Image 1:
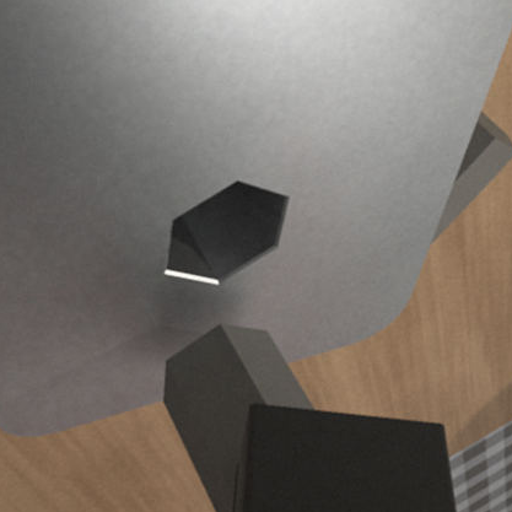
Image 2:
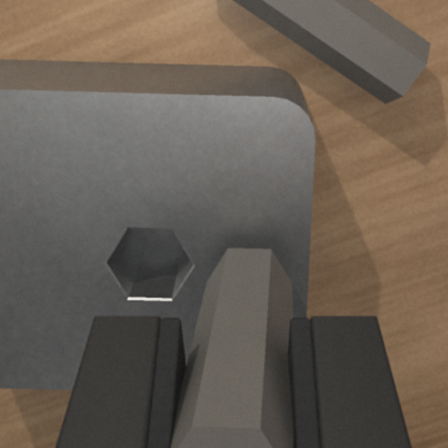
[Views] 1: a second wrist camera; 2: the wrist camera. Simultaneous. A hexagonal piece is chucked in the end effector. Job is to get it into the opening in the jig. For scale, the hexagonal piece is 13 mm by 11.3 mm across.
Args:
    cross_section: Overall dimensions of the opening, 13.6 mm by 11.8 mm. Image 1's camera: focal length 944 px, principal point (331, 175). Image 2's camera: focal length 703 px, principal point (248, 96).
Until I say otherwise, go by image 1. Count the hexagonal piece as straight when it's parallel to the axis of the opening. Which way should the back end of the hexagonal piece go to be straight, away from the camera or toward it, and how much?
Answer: Away from the camera, 3 degrees.
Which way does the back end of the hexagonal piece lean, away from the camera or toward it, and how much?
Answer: Toward the camera, 3 degrees.
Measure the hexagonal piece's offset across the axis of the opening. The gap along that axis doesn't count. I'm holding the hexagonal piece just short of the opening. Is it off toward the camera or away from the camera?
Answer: It's off away from the camera.
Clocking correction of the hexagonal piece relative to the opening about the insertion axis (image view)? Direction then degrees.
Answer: CW 2 deg
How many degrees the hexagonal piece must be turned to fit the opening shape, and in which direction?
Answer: 2° clockwise
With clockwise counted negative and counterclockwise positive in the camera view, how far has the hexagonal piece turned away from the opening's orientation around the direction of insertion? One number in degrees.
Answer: +2°
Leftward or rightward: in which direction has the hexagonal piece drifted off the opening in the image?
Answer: Leftward
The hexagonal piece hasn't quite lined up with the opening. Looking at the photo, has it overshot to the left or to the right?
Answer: It has overshot to the left.
